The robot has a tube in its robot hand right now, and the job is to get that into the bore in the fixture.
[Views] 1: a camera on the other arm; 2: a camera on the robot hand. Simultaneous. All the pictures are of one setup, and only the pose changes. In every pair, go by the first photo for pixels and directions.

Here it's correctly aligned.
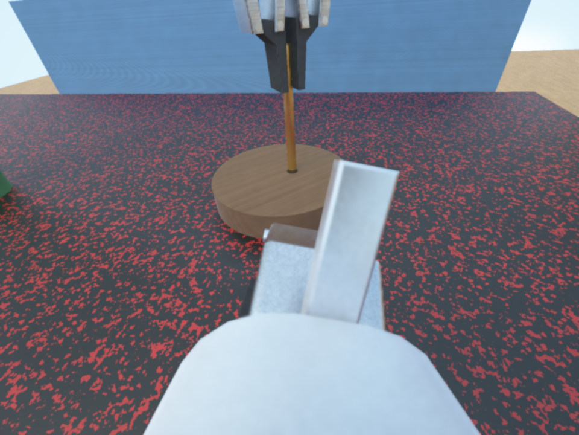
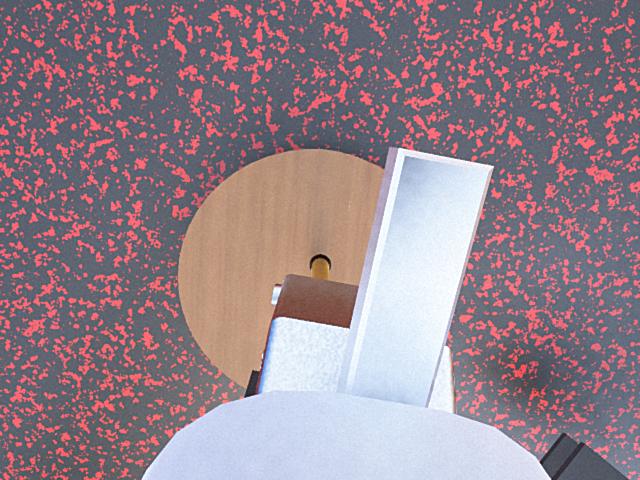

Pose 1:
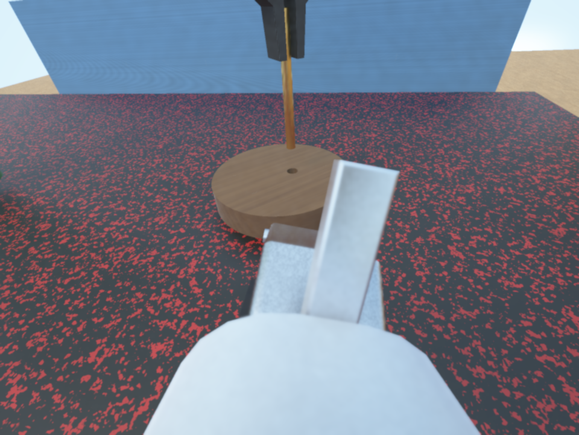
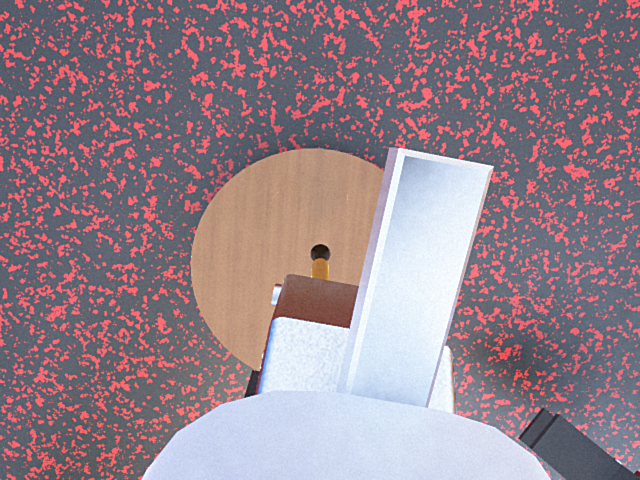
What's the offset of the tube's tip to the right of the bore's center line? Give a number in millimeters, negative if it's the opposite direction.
-0.1
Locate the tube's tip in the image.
(291, 147)
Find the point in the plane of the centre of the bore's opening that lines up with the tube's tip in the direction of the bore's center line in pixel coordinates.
(292, 170)
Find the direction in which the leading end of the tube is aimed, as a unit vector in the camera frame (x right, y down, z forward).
[0.05, 0.77, 0.63]

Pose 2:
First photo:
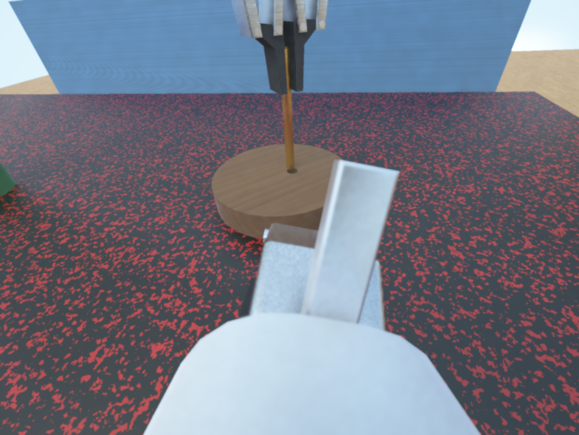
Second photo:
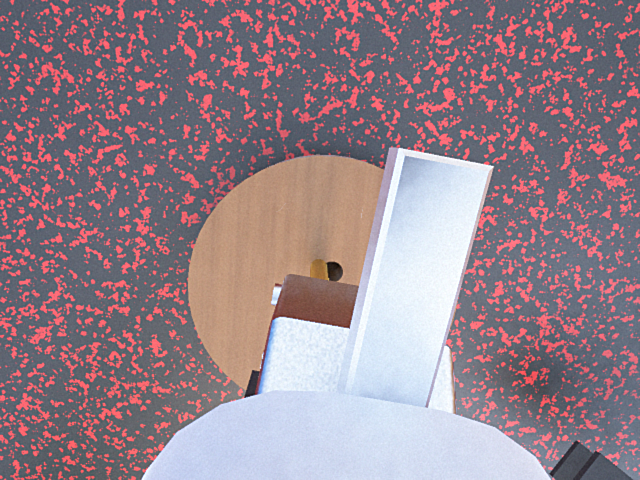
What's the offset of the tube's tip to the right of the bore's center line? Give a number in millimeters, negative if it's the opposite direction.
-1.6
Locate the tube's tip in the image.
(290, 167)
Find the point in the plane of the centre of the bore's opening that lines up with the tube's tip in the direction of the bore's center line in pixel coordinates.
(290, 167)
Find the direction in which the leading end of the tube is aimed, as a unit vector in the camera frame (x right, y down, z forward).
[0.05, 0.77, 0.64]

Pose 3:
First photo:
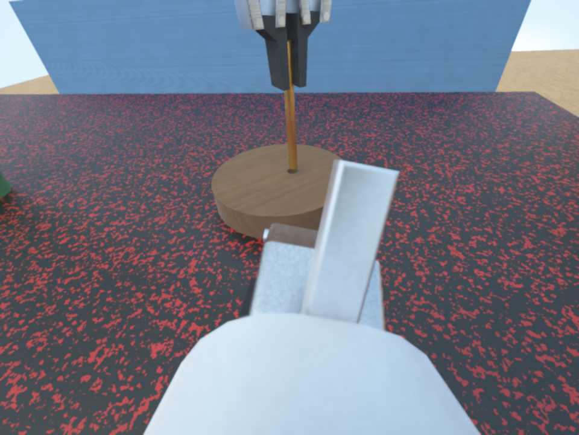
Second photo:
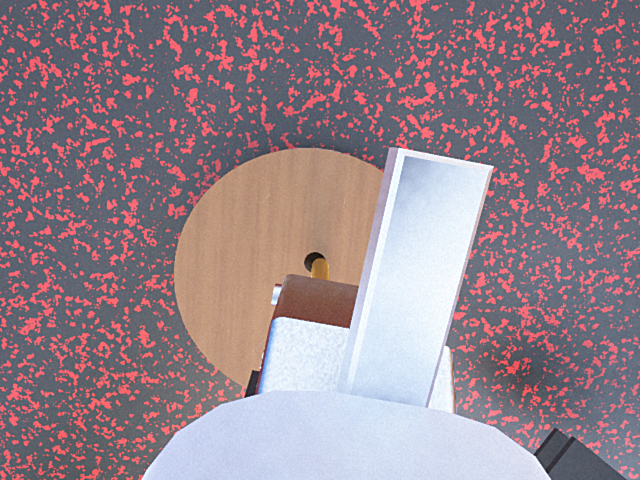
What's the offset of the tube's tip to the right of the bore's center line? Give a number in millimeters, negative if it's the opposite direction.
1.1
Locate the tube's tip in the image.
(293, 167)
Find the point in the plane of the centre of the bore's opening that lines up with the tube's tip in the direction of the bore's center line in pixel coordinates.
(293, 172)
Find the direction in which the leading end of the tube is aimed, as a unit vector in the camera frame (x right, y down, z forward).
[0.06, 0.78, 0.63]
